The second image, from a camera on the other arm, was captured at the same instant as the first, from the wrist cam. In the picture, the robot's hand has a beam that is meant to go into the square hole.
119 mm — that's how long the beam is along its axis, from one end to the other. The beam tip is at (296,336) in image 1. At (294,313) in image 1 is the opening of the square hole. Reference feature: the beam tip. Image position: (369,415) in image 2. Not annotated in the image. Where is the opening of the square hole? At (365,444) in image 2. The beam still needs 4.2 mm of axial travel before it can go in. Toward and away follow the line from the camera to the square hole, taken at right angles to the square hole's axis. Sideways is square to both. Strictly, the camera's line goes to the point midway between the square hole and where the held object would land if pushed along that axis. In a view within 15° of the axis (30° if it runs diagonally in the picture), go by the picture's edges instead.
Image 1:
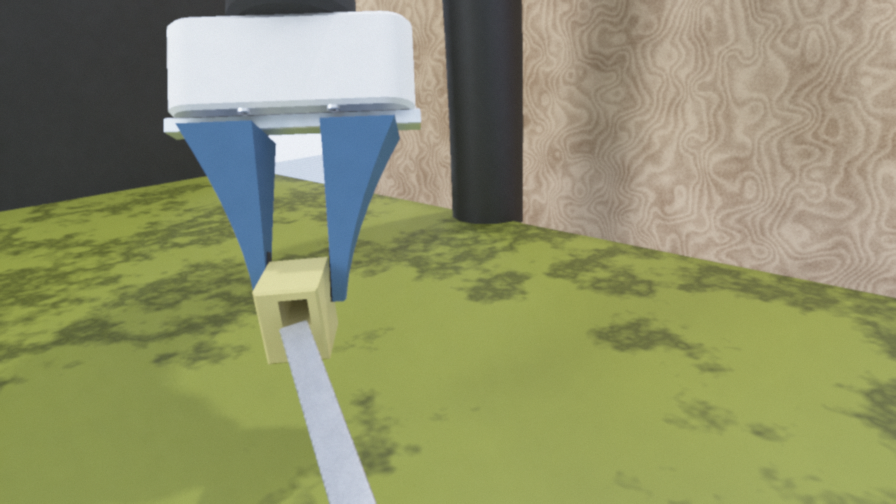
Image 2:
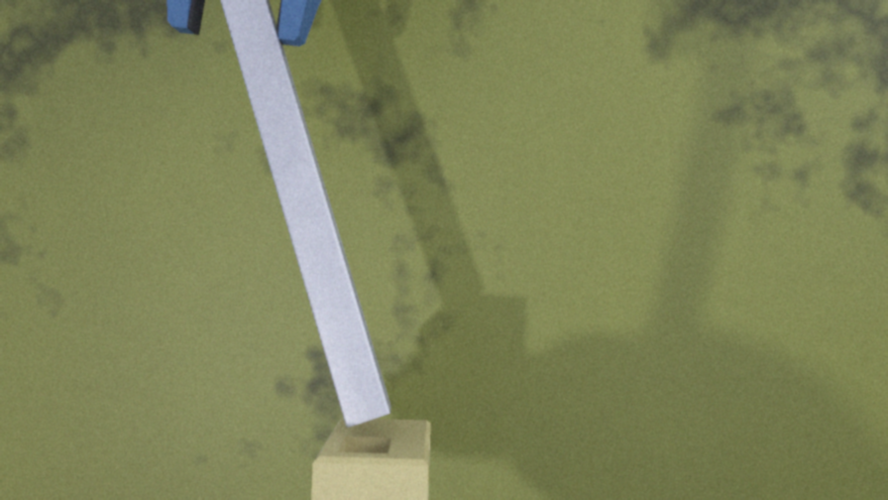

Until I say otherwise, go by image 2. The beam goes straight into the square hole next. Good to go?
No. Tilt the beam's back end 18.6° to the right and 5.3° toward the viewer, pivoting on its leading end. Twist it 4.7° clockwise, as seen from its back end. Move the beam 0.6 mm to the left and 7.0 mm toward the viewer. Then guide it straight in.
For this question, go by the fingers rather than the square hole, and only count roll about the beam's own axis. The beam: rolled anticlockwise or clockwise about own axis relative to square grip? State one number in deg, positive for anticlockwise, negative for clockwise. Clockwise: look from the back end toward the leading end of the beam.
9.7
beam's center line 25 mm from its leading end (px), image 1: (309,375)
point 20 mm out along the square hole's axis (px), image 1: (283,342)
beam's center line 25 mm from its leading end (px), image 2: (337,309)
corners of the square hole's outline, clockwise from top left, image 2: (345,436), (392,437), (388,453), (337,452)
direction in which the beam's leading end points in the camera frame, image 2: [0.30, 0.95, -0.06]
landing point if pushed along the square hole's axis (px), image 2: (368,434)
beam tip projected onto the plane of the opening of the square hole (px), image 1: (298,330)
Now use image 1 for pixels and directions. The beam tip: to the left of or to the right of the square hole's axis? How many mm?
3.3 mm right
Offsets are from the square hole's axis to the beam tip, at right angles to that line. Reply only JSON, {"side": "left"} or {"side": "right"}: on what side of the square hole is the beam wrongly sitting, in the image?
{"side": "right"}
